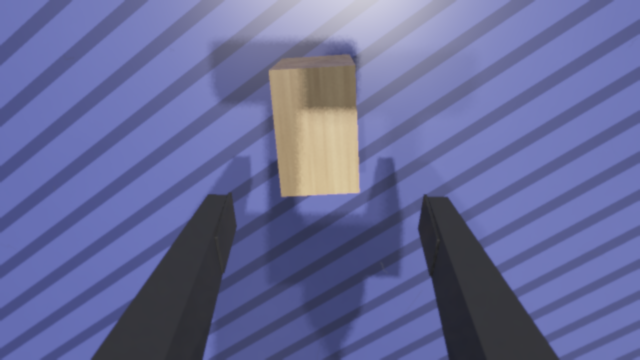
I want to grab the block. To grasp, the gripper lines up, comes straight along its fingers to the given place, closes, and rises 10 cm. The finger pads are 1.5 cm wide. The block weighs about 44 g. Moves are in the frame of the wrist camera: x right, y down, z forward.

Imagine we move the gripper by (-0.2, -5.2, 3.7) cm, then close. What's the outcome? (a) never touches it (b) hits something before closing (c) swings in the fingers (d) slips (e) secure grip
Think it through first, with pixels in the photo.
Open fingertips: (246, 80) and (394, 81)
Their height above the table: 2.2 cm
Way in: clear.
The fingers overlap it by 2.9 cm from their tips.
Width at the pads: 3.0 cm
Once gripped, the pads press on it head-on.
Weight: about 44 g
Center of mass: (317, 120)
The pads can hold that.
Answer: e
